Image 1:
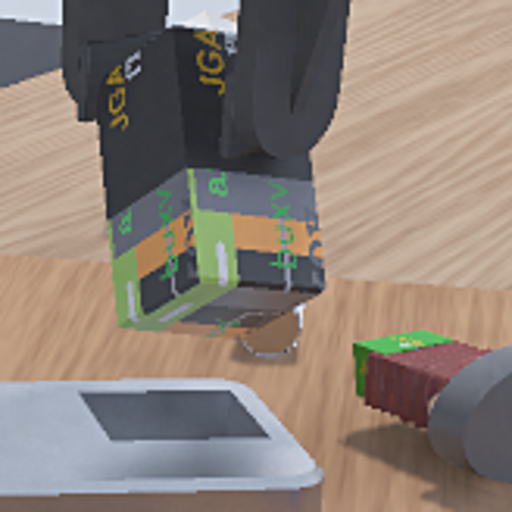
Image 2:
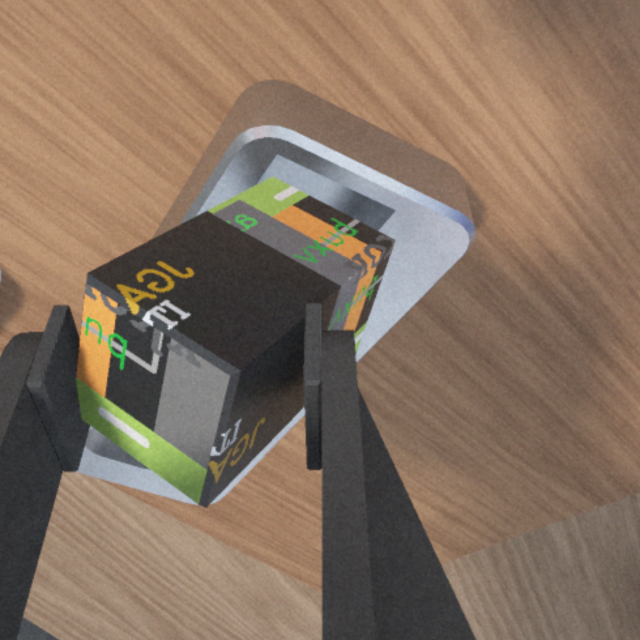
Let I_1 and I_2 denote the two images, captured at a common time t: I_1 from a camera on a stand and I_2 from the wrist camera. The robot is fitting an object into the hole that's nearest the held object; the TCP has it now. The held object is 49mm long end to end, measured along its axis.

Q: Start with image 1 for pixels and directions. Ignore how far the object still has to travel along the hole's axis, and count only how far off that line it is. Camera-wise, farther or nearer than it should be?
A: Farther
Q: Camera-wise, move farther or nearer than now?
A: Nearer
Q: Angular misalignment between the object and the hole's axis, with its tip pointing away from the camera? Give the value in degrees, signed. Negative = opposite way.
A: -34
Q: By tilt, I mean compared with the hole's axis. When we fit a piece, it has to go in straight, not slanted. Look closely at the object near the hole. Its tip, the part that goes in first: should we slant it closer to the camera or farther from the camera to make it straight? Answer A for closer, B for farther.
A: B
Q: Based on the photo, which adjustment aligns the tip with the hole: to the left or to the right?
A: Left
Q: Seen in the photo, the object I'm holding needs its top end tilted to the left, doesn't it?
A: No
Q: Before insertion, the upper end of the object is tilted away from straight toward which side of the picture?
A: Left
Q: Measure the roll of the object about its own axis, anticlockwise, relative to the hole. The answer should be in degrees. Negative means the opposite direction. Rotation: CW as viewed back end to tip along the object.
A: 20
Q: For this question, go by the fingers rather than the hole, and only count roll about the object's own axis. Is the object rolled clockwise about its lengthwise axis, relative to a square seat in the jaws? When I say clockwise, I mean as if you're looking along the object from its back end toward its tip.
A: Yes
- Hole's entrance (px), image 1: (172, 414)
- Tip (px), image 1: (221, 312)
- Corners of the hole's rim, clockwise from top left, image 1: (77, 392), (230, 389), (271, 438), (110, 441)
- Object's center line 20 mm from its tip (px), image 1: (209, 208)
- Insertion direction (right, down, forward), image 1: [-0.01, 0.92, 0.38]
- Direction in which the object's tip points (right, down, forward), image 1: [0.07, 0.98, -0.21]
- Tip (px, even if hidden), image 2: (317, 264)
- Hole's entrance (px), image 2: (303, 228)
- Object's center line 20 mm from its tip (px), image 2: (259, 308)
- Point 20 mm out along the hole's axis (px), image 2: (302, 294)
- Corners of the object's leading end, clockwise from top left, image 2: (278, 180), (392, 240), (355, 345), (252, 285)
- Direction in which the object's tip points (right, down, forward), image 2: [0.50, -0.32, 0.81]
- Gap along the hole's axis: 19.0 mm
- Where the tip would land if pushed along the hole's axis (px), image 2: (317, 201)
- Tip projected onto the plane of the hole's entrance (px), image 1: (213, 411)
